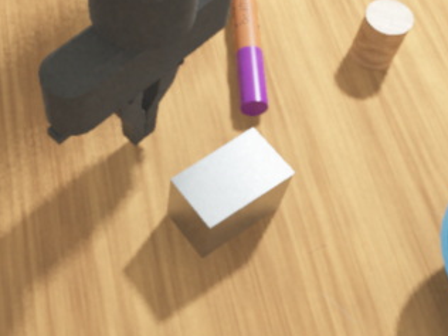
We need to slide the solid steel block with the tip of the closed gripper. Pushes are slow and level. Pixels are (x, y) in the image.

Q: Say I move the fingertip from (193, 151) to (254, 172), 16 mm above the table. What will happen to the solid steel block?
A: It slides, and turns clockwise by about 35° (seen from above).

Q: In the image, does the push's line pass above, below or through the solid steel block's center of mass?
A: Above it

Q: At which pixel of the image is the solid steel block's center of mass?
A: (227, 194)
